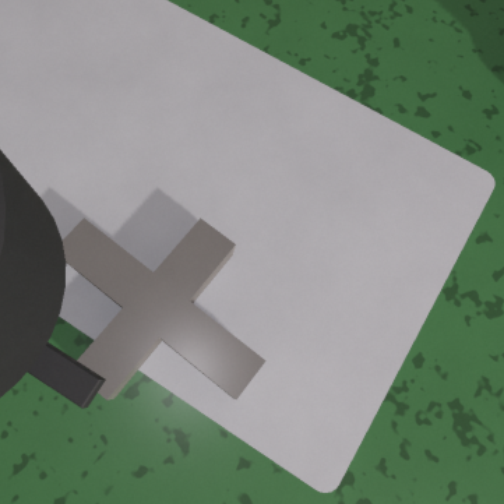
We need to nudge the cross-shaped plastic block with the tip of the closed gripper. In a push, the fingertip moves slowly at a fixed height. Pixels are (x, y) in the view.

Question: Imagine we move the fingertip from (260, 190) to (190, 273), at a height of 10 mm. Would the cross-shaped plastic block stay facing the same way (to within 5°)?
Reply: Yes.
